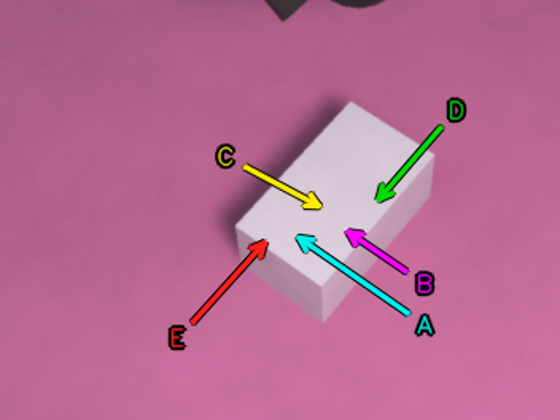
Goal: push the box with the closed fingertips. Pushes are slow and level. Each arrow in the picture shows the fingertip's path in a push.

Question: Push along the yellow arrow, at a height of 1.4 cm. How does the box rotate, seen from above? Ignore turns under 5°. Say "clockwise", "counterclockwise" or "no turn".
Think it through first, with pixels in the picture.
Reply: The push goes from (245, 167) to (318, 206).
In the picture, it goes mostly right.
The center of mass is at (337, 210). Projected to the push's height, it's at (337, 215).
The push's line passes through the center of mass.
Pushing right, through the center of mass, slides it with almost no turn.
Answer: no turn
